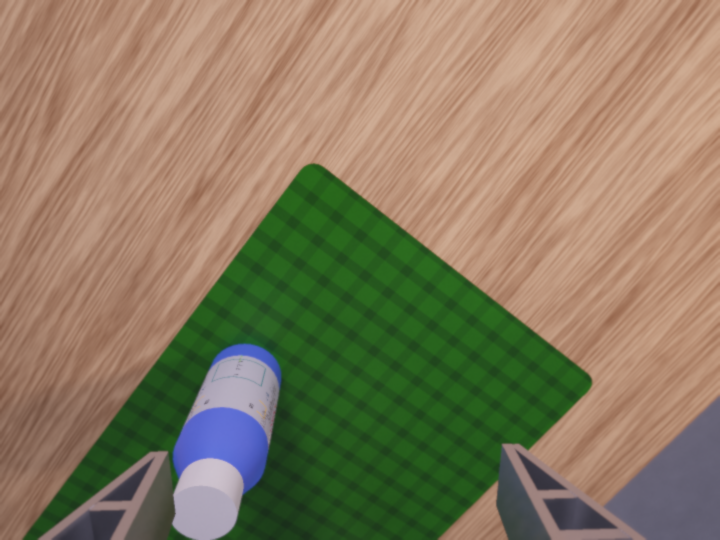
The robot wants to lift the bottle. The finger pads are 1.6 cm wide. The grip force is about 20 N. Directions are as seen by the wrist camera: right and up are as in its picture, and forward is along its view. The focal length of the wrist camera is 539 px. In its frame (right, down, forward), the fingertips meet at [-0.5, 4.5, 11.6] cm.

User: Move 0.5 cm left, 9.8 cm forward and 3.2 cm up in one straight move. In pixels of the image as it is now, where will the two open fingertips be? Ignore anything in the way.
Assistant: [247, 302] and [424, 300]

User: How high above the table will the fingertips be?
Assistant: 9.8 cm

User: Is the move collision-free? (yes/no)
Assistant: yes

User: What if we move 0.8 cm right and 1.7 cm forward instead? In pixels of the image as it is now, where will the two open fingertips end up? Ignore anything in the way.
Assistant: [228, 455] and [513, 448]

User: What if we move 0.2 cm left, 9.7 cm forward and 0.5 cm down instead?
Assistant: [252, 397] and [429, 393]
